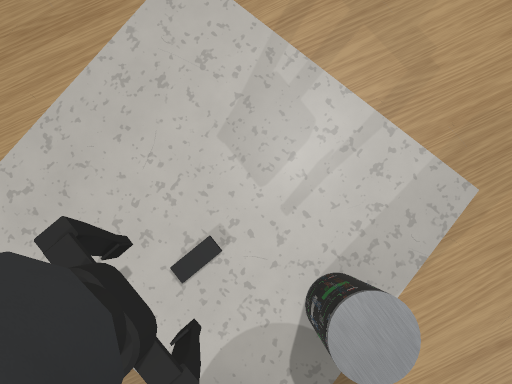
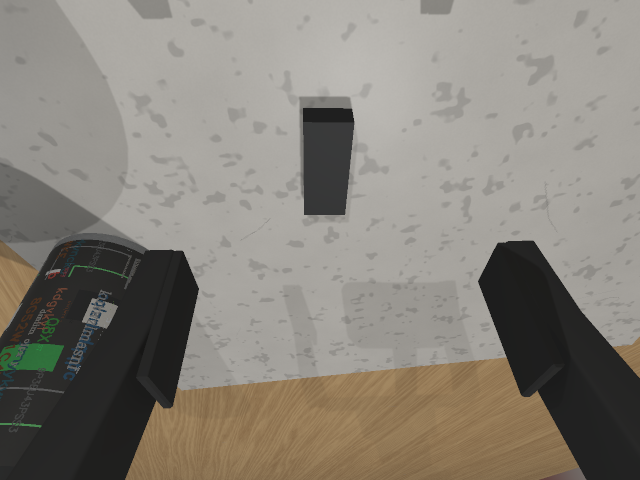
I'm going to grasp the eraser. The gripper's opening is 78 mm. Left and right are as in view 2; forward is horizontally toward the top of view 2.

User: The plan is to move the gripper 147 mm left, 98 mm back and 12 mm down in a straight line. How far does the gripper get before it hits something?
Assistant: About 118 mm
